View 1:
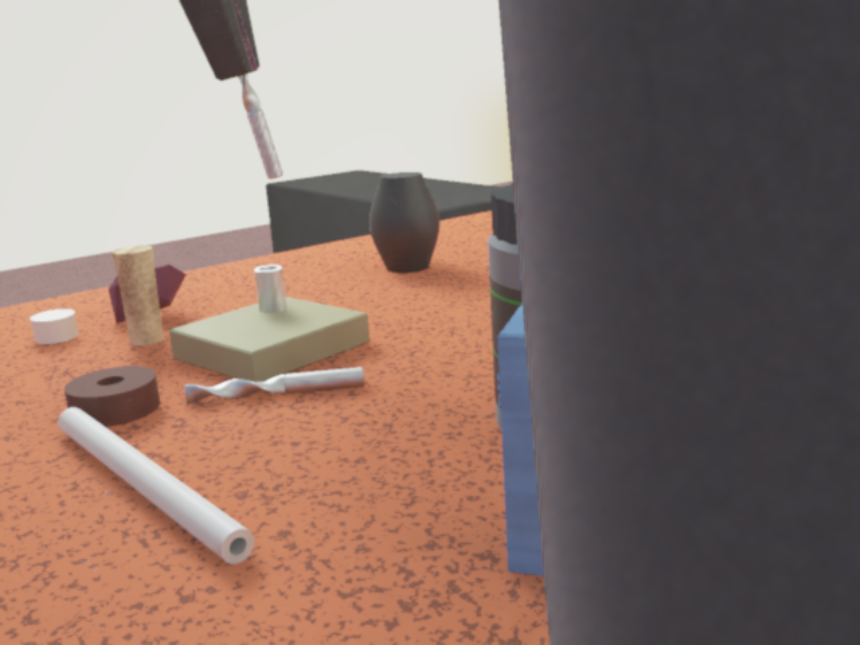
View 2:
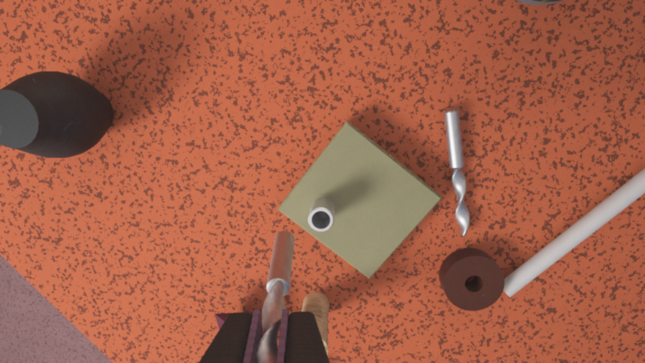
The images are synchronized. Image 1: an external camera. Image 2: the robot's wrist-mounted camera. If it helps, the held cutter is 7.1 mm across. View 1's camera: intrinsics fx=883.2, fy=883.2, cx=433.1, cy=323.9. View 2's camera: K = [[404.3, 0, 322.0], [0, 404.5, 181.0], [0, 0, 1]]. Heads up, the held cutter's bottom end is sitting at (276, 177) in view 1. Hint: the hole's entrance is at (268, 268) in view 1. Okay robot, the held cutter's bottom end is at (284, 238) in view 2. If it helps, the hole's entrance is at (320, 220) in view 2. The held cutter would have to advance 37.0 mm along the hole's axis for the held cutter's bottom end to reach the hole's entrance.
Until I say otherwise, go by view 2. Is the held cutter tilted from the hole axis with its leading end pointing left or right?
Left
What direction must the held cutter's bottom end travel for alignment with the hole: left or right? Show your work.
Leading end at (284, 238), hole at (320, 220)
Gap along the axis ≈ 37.0 mm
Pushed straight in, it lands at (296, 209)
Its miss has a component of 26.6 px left
Scale that way ≈ 2.2 px/mm
Offset = 26.6 / 2.2 = 12.1 mm
=> Right
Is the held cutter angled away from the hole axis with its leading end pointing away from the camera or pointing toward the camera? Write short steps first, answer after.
Leading end at (284, 238)
50 mm back along its center line: (270, 344)
If it were straight, that would be at (255, 311)
The difference has a component of 30.3 px away from the camera
At about 3.57 px/mm, that's 30.3 / 3.57 = 8.5 mm
Its back end leans asin(8.5 / 50) = 10° that way, so its leading end points toward the camera
=> Toward
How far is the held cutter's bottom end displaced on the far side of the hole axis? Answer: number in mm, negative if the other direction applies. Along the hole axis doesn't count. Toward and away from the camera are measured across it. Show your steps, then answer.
View 2: leading end at (284, 238), hole at (320, 220)
View 1: leading end at (276, 177), hole at (268, 268)
Let g be the gap along the axis, d the offset away from view 2's camera, and s the offset to the right in view 2
s ≈ -12.1 mm
In view 2 it looks 8.7 mm out along the axis: 0.32 g + 0.94 d + 0.1 s = 8.7
In view 1 it looks 38.1 mm out along the axis: 0.98 g + 0.11 d - 0.19 s = 38.1
Solving: g = 36.8 mm, d = -2.0 mm
=> -2.0
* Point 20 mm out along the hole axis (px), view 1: (262, 222)
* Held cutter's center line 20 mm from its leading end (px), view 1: (260, 131)
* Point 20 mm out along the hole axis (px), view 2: (318, 235)
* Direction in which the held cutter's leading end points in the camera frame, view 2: [-0.01, -0.41, 0.91]
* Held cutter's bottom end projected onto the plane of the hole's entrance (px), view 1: (285, 261)
